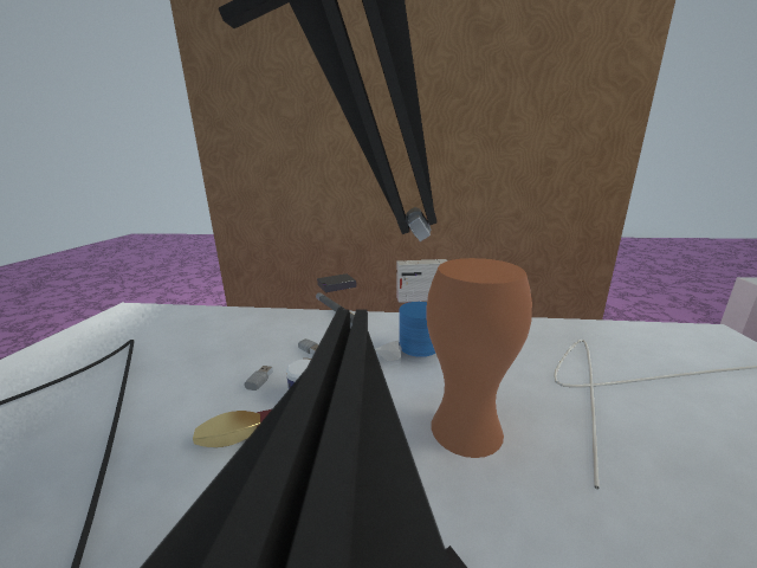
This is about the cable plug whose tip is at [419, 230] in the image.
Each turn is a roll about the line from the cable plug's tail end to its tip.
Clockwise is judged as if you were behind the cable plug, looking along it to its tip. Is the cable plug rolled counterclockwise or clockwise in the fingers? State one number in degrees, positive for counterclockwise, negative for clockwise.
-15
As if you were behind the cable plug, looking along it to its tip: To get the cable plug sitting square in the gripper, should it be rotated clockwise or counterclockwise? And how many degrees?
15° counterclockwise
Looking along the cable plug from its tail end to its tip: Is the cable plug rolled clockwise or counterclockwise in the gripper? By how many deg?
15° clockwise
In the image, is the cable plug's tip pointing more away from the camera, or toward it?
toward
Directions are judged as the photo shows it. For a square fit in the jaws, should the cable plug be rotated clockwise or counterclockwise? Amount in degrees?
15° clockwise
